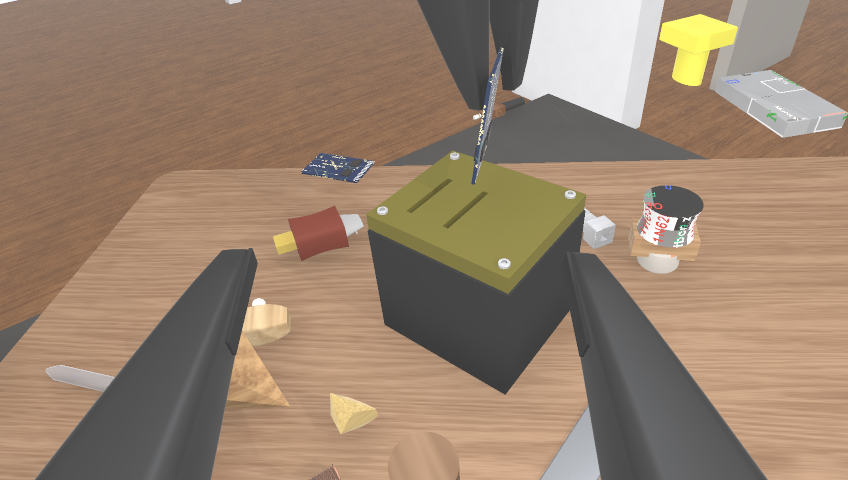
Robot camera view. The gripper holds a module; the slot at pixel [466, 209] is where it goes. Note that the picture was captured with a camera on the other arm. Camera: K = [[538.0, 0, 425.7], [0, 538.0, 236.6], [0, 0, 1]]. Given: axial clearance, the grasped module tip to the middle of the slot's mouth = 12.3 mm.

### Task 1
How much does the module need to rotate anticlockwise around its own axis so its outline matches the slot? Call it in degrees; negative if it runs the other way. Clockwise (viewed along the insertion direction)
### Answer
-24
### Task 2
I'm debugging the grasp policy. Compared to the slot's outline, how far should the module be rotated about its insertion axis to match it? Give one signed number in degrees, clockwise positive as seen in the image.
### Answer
24°
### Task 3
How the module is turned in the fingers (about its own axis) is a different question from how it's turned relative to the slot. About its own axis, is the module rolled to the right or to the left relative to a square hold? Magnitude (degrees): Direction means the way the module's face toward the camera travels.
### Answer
24 degrees right
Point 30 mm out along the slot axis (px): (464, 152)
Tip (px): (479, 165)
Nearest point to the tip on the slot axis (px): (465, 186)
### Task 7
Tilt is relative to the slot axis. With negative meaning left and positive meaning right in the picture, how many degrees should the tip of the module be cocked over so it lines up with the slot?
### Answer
8°
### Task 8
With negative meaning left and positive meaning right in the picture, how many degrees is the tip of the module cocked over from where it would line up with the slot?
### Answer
-8°
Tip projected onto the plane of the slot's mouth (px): (479, 187)
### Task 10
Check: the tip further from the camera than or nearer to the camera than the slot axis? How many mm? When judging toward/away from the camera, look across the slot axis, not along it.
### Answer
18 mm further
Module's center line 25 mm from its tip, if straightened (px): (478, 116)
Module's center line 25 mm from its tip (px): (486, 119)
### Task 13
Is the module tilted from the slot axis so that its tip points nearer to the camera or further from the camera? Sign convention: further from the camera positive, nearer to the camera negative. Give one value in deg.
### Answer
4
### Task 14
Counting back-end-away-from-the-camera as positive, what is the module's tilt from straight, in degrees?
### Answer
-4 degrees
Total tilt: 10 degrees
